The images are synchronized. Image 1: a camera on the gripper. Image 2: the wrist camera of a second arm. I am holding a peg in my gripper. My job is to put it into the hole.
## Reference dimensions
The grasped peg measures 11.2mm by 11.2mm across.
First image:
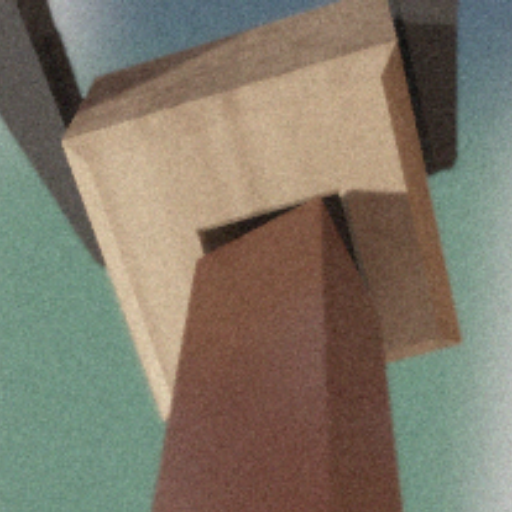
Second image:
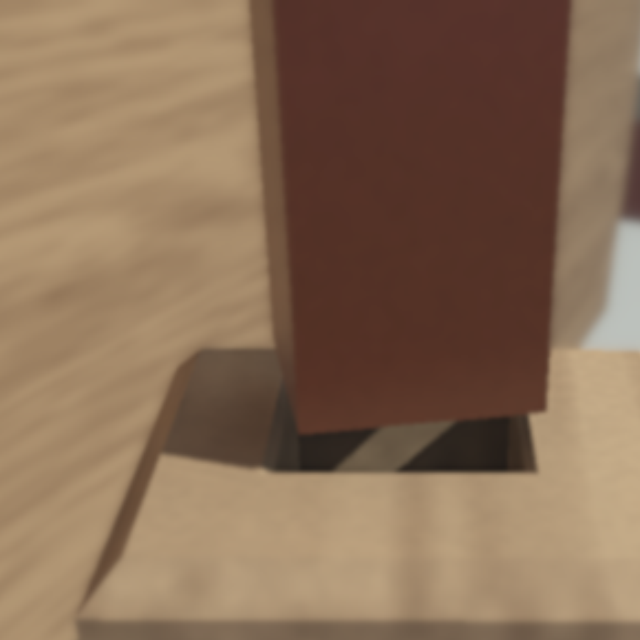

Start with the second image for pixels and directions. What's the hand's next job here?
Roll the peg 12° clockwise, as seen from its back end. Then guide it straight in.
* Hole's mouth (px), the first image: (290, 280)
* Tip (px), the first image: (289, 289)
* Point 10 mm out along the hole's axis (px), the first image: (288, 325)
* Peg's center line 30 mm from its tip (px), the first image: (286, 452)
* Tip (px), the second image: (401, 373)
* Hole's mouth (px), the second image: (401, 413)
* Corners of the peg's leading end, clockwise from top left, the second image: (272, 338), (486, 322), (546, 412), (298, 434)
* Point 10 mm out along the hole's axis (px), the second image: (400, 206)
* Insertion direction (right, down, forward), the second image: [0.00, 0.82, 0.58]
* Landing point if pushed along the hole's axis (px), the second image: (401, 414)
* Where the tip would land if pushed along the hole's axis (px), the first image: (289, 280)
